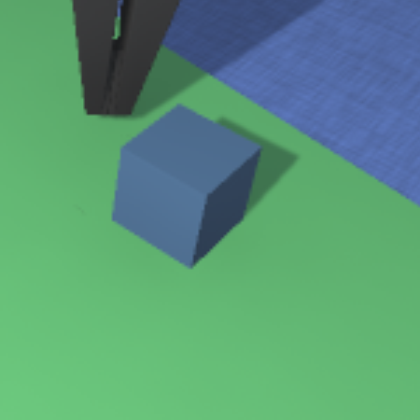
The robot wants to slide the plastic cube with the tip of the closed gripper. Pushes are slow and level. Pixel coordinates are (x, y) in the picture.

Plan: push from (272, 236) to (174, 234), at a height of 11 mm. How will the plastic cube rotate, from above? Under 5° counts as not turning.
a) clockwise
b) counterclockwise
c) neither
a
